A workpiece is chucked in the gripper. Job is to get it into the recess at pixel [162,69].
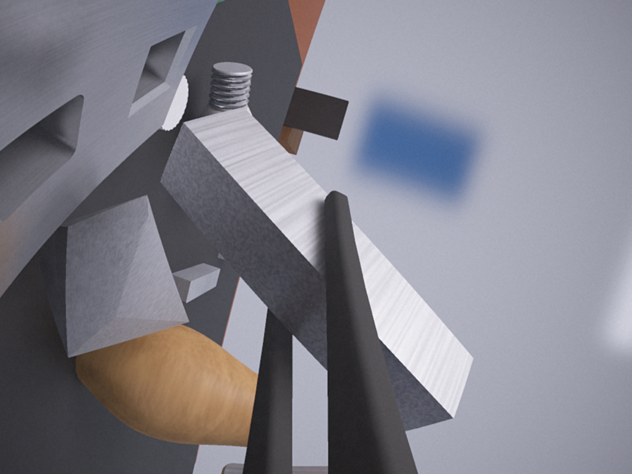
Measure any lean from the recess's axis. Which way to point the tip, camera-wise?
Toward the camera.
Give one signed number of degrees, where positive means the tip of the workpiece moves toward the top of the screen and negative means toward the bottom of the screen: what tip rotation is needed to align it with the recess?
-12.9
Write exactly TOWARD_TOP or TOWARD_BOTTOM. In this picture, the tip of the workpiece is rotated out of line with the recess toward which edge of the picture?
TOWARD_TOP
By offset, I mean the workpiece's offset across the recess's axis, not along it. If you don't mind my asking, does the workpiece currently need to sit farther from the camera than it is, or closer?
farther
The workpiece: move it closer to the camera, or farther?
Farther
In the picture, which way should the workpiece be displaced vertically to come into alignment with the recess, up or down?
Up
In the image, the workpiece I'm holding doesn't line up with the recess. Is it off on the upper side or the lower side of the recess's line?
lower
